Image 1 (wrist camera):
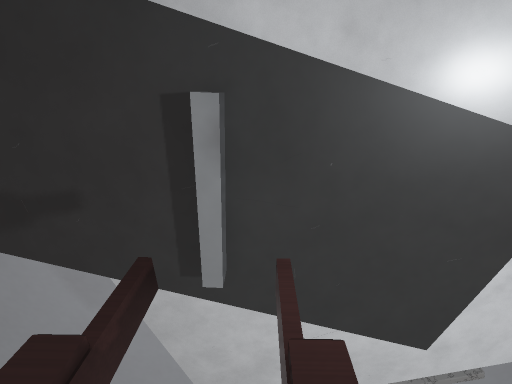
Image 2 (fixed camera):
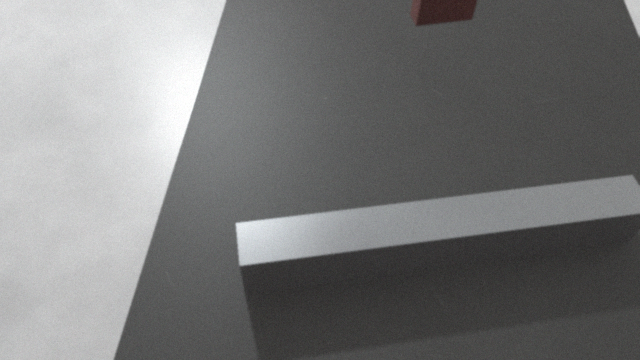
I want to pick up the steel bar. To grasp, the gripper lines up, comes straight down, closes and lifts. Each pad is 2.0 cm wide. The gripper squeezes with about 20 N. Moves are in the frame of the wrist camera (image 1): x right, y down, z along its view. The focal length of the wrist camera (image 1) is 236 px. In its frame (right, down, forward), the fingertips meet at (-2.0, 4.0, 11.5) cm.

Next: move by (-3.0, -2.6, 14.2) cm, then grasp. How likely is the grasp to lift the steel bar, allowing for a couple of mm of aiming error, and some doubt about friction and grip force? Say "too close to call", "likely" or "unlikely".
too close to call
